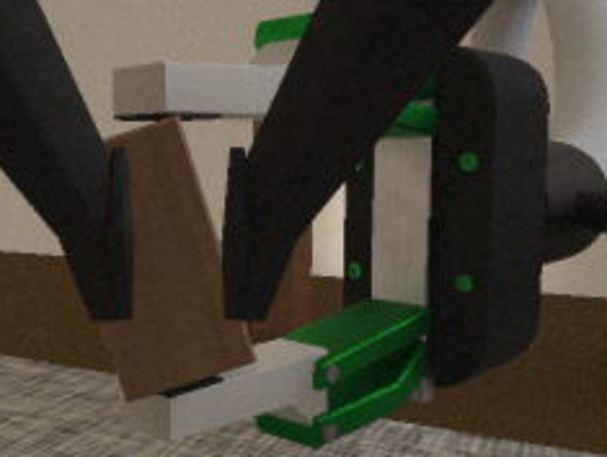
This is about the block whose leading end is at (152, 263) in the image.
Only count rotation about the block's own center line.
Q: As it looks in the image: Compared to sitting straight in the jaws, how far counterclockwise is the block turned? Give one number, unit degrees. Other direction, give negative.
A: 17
